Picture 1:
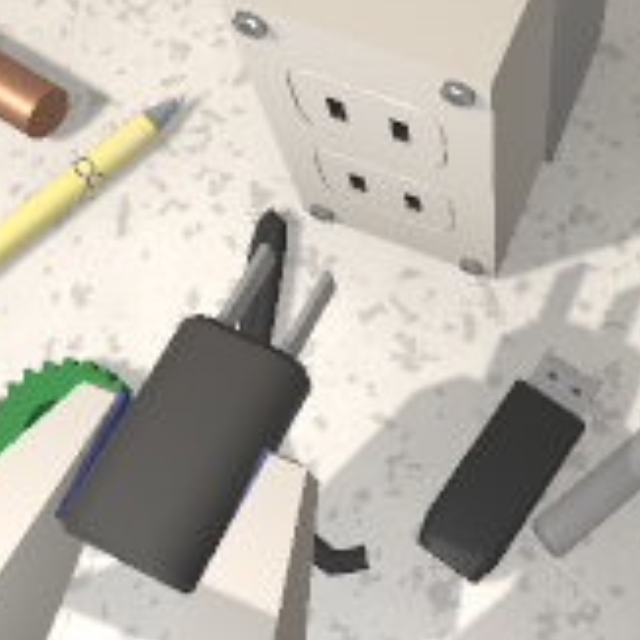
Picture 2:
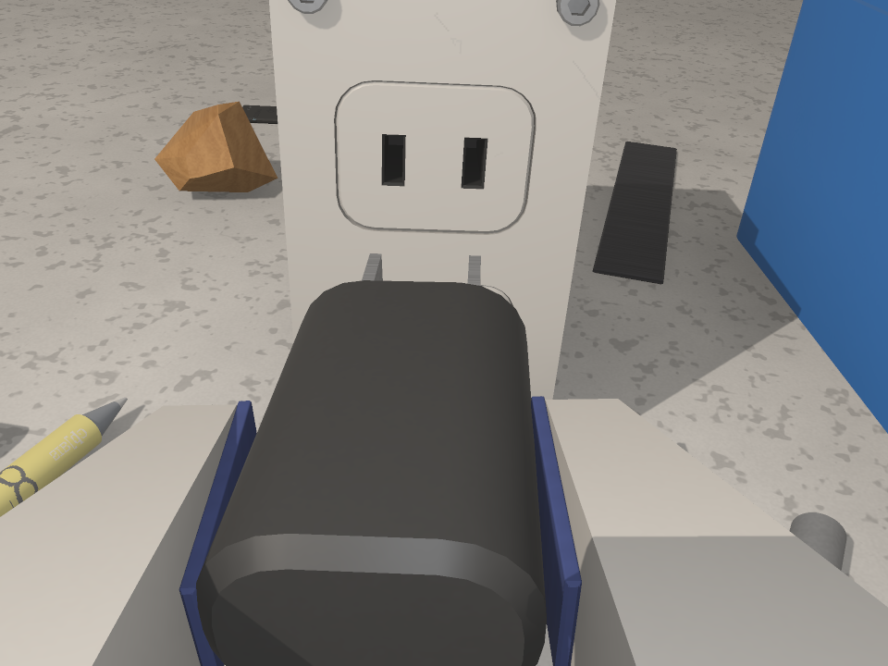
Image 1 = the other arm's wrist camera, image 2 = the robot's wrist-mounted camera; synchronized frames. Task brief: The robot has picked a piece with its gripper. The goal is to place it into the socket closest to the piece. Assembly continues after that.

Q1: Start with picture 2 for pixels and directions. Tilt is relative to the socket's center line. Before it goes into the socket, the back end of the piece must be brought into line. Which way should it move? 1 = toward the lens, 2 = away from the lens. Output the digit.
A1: 2
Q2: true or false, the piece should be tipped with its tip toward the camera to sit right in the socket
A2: true
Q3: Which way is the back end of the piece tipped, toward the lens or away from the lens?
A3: Toward the lens
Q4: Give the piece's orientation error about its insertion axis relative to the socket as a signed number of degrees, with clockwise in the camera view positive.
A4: -2.9°
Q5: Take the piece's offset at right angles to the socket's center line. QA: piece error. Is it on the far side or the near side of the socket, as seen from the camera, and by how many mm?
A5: Far side, 3.8 mm
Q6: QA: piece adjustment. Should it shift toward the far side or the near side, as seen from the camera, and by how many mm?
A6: Near side, 3.8 mm
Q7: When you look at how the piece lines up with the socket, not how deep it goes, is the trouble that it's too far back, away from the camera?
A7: Yes
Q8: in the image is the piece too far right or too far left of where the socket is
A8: too far left
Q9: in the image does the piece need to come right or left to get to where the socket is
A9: right
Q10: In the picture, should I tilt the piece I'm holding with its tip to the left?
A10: Yes
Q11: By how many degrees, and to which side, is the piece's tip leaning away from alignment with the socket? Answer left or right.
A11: 4.1 degrees, right
